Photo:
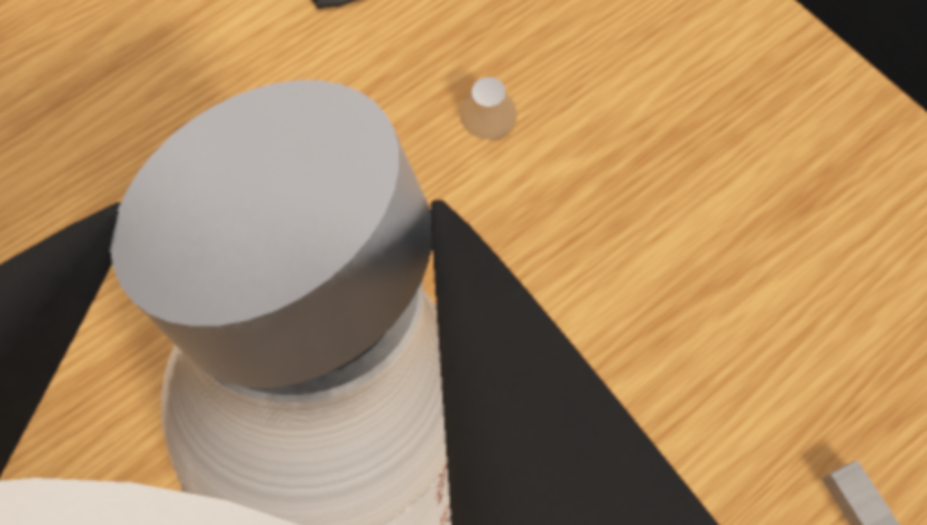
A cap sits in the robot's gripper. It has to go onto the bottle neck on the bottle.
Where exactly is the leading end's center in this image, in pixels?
[298, 257]
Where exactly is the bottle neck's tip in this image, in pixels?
[301, 288]
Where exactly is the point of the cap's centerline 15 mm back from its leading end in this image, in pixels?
[269, 214]
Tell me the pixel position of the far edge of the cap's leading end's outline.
[286, 160]
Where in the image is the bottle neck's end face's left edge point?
[182, 307]
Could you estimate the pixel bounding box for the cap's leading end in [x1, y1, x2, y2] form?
[169, 151, 432, 388]
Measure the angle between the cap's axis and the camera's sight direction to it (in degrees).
43
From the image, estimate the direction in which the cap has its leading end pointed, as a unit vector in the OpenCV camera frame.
[0.28, 0.66, 0.70]
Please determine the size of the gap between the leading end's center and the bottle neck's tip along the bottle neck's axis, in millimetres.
10.5
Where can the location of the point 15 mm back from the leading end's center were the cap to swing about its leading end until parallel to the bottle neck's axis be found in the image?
[292, 211]
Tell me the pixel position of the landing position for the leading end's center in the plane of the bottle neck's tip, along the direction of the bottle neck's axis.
[302, 287]
